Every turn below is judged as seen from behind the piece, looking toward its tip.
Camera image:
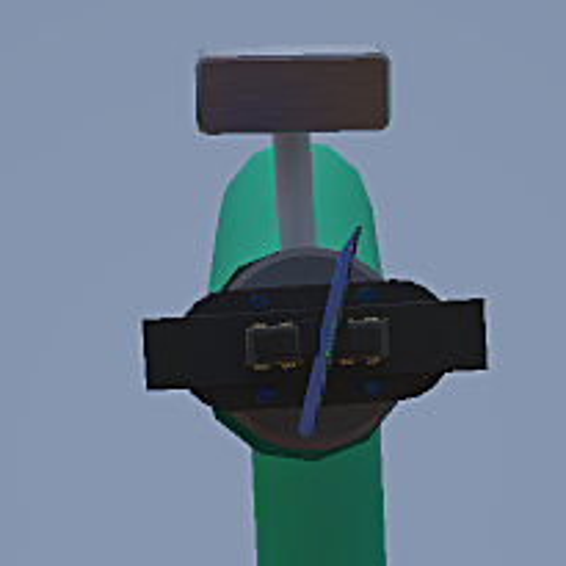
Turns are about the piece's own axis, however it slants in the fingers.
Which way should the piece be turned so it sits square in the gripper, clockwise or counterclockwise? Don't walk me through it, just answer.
Clockwise
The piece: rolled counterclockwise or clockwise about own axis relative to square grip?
Counterclockwise
